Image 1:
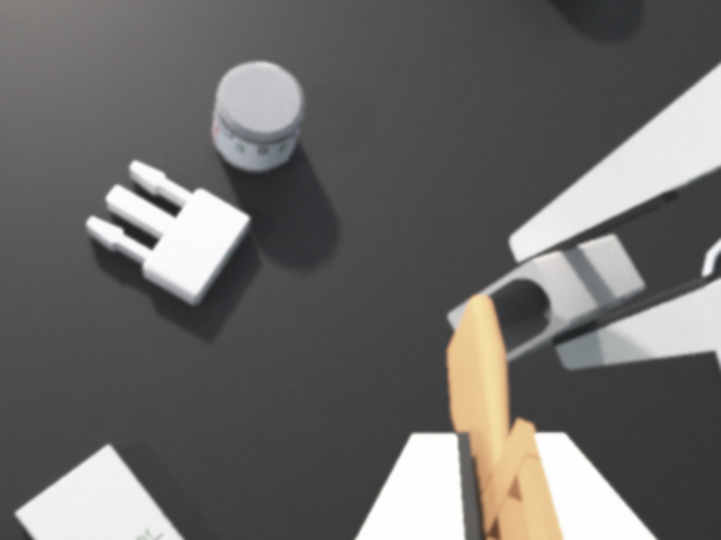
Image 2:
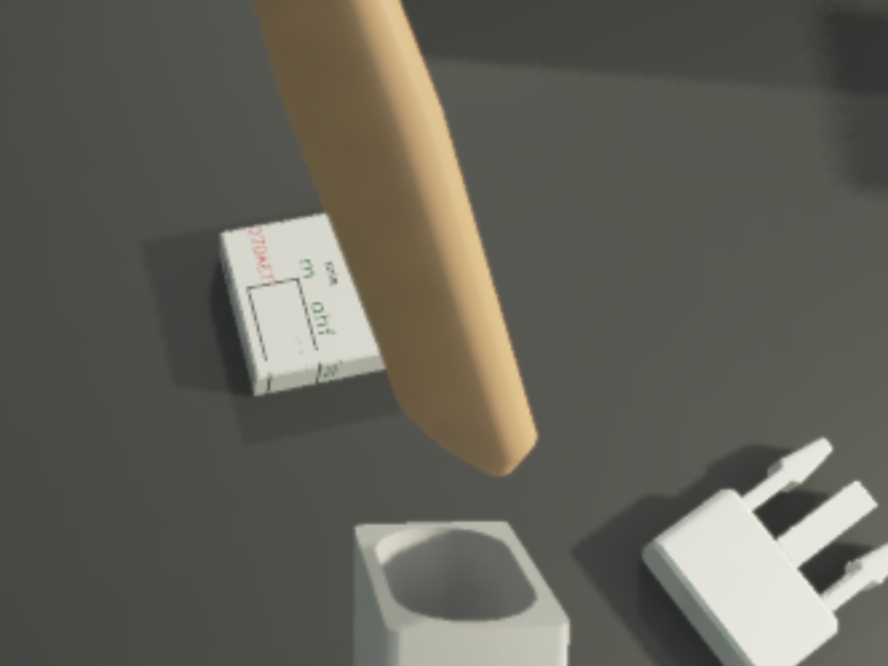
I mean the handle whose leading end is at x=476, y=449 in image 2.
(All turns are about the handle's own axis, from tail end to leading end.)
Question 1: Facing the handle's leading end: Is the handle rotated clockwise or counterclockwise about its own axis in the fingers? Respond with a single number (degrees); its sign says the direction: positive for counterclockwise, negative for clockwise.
23

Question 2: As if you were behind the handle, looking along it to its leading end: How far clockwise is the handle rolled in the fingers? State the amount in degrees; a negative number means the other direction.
23

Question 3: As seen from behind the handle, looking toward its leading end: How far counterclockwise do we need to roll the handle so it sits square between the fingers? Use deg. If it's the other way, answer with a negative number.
23
